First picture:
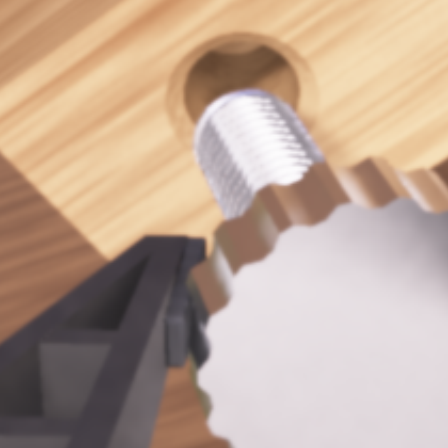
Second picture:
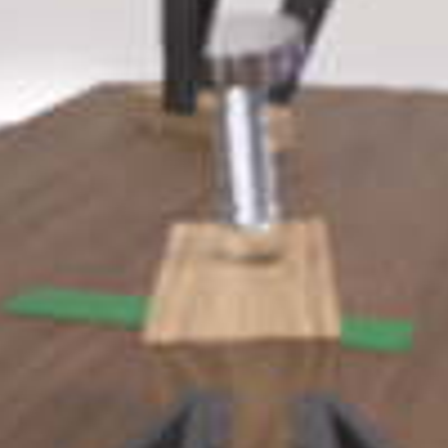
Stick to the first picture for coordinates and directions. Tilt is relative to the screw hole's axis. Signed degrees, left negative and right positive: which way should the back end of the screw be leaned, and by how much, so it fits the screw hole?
-11°

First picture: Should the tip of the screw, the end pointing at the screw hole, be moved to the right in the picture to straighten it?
Yes

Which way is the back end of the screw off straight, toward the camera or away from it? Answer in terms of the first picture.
Toward the camera, by 4°.

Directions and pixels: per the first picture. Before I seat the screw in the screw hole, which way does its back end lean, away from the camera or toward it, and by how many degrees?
Toward the camera, by 4 degrees.
